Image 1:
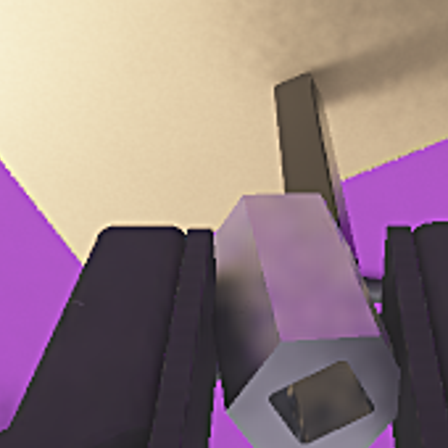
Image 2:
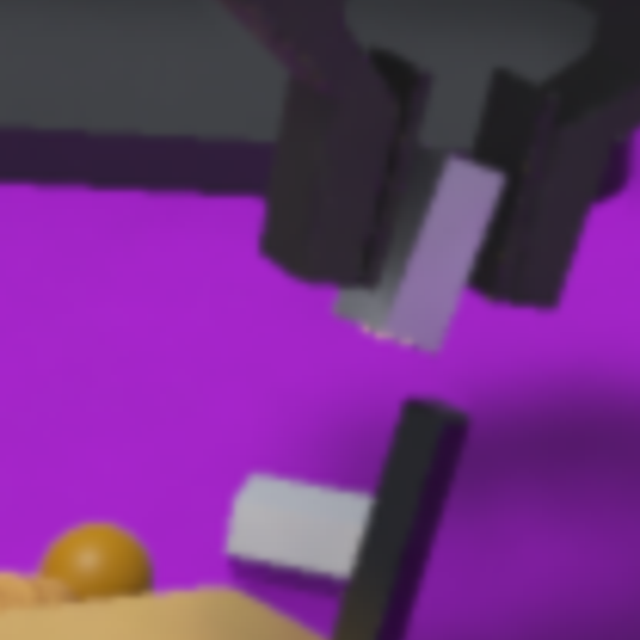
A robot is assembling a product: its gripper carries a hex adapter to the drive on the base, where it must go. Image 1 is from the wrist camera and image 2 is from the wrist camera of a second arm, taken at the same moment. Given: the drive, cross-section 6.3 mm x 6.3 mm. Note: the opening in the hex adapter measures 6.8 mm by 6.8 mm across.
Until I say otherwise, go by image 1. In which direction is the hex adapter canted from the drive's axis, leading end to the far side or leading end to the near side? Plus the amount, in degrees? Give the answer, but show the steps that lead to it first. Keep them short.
Leading end at [276, 248]
20 mm back along its center line: [317, 385]
If it were straight, that would be at [288, 398]
The difference has a component of 7.2 px to the near side
At about 8.53 px/mm, that's 7.2 / 8.53 = 0.8 mm
Its rear end leans asin(0.8 / 20) = 2° that way, so its leading end points to the far side
Answer: Far side, 2°
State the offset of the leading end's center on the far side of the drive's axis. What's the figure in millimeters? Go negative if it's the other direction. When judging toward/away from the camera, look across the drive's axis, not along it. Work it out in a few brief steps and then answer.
Image 1: leading end at [276, 248], drive at [325, 263]
Image 2: leading end at [385, 332], drive at [439, 404]
Let g be the gap along the axis, d the offset away from image 1's camera, and s the offset to the right in image 1
s ≈ -5.0 mm
In image 1 it looks -2.2 mm out along the axis: 0.63 g + 0.78 d + 0.04 s = -2.2
In image 2 it looks 6.1 mm out along the axis: 0.98 g - 0.16 d + 0.13 s = 6.1
Solving: g = 5.7 mm, d = -7.2 mm
Answer: -7.2
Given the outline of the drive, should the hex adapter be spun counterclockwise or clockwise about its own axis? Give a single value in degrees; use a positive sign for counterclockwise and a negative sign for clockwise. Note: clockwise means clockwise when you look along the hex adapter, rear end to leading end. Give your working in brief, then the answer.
Across its leading end, its midline runs from [219, 277] to [334, 219]
Matched to the drive, that would run from [218, 276] to [335, 220]
So it's rolled about 1° counterclockwise
Answer: -1
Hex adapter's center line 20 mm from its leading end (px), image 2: [447, 172]
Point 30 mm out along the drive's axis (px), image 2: [514, 159]
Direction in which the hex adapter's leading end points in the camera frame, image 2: [-0.36, 0.93, -0.11]
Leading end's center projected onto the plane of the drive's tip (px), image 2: [371, 378]
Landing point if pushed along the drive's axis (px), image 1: [274, 216]
